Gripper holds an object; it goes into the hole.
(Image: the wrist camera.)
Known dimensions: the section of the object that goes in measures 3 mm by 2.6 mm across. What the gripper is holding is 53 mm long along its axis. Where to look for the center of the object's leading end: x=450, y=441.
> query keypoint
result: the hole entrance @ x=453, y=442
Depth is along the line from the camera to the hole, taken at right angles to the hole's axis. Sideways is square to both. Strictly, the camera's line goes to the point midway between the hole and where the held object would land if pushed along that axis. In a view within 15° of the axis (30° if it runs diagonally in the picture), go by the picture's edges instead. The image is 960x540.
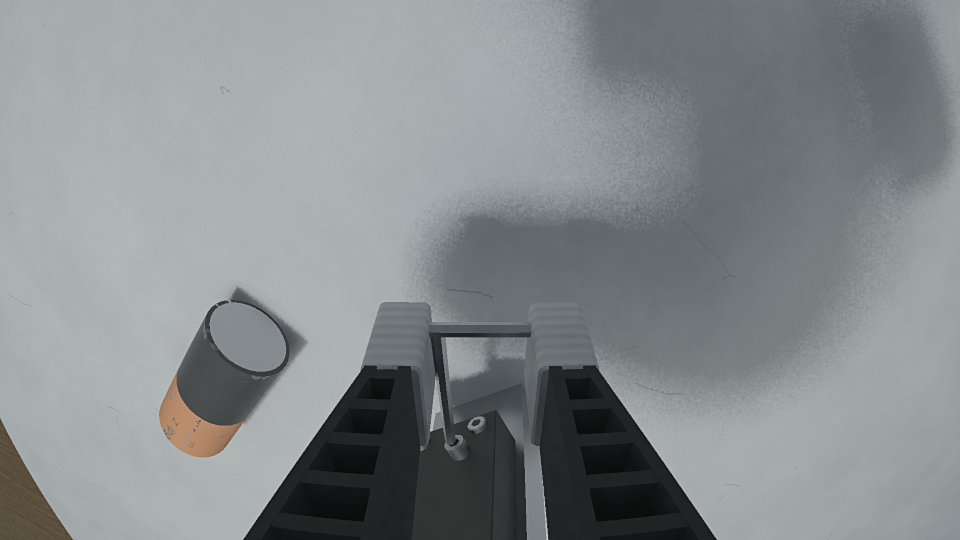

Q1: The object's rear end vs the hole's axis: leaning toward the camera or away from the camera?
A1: Toward

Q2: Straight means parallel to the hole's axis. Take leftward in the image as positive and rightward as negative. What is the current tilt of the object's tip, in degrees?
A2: 11°

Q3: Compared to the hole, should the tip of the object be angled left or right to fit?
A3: Right.

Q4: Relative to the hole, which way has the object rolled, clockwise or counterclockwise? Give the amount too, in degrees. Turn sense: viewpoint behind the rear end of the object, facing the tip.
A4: Can't tell exactly from this view: probably between 23° clockwise and 14° counterclockwise. I'd look again from closer, or from another side.

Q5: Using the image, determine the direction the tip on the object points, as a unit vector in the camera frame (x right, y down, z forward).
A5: [0.00, 0.70, 0.71]

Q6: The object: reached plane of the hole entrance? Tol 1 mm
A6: Yes

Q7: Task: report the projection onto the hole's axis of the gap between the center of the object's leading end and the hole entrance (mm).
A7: 0.8 mm

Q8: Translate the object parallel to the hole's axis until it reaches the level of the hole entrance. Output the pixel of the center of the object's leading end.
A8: x=451, y=442

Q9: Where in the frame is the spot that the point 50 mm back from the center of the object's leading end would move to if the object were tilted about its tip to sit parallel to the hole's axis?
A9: x=351, y=295

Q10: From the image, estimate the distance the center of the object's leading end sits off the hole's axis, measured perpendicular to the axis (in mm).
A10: 0.7 mm
